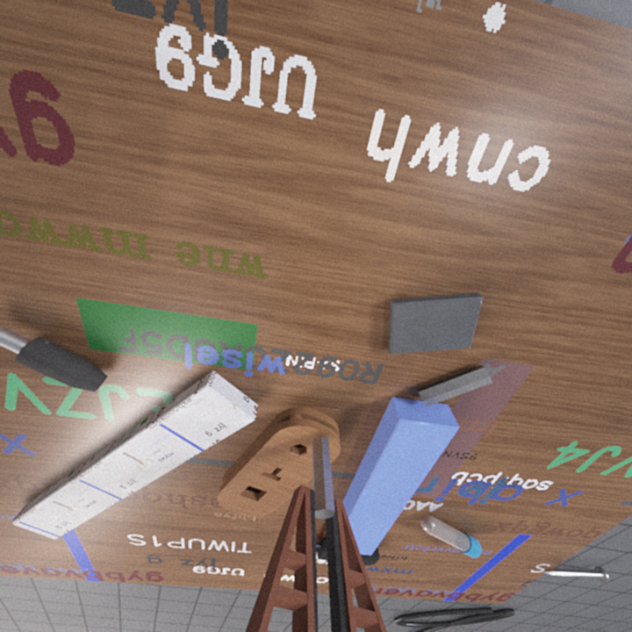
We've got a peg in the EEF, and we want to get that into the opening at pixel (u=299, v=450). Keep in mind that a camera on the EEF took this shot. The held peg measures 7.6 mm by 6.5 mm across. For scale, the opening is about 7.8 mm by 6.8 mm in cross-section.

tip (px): (320, 441)
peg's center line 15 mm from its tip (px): (322, 479)
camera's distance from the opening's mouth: 13.5 cm
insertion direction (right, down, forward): [-0.01, -0.50, 0.87]
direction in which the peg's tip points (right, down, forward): [-0.03, -0.53, 0.85]
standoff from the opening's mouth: 1.8 mm
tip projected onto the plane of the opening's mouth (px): (319, 437)
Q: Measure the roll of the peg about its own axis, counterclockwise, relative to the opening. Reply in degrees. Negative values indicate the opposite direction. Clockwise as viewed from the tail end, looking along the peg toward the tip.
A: -4.1
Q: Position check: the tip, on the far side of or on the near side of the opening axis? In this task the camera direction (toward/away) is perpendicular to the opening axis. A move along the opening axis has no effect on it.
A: near side
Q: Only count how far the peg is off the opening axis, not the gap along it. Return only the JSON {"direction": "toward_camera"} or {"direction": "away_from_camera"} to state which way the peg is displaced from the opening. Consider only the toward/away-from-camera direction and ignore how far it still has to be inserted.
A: {"direction": "toward_camera"}
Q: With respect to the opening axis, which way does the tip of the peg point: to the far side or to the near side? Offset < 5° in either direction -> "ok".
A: ok
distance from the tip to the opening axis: 12.2 mm
